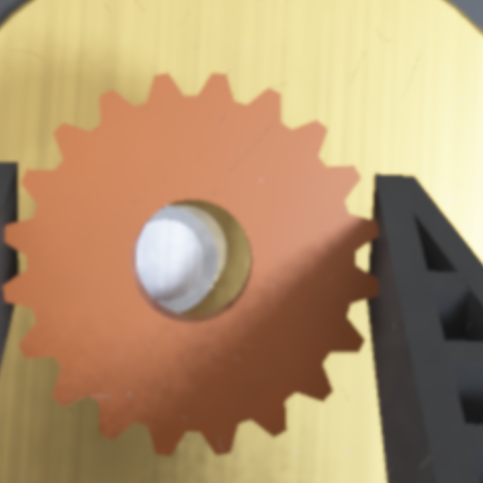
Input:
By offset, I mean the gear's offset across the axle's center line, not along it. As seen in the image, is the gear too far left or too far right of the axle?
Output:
Too far right
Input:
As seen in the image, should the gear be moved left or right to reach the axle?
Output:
Left
